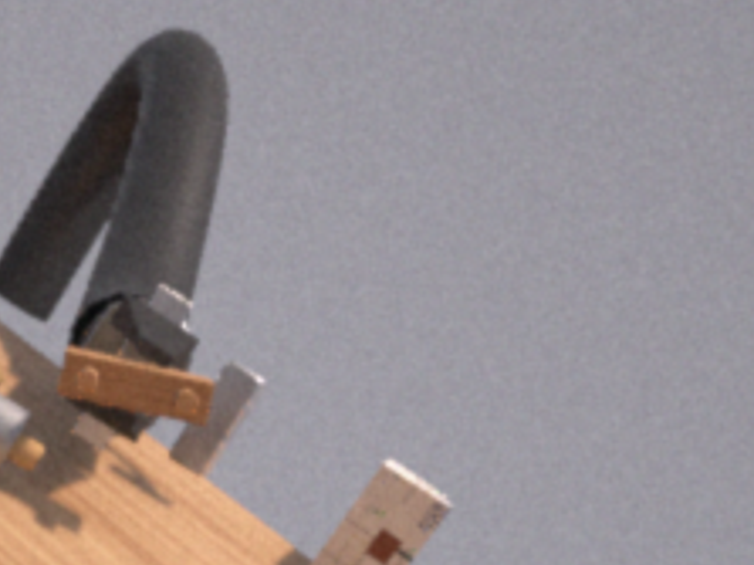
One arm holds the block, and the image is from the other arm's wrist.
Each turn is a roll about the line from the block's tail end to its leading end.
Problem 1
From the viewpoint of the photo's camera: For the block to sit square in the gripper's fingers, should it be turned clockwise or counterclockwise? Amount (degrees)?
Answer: clockwise, 19 deg
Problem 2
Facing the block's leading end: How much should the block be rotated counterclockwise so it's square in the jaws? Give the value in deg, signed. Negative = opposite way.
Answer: -19
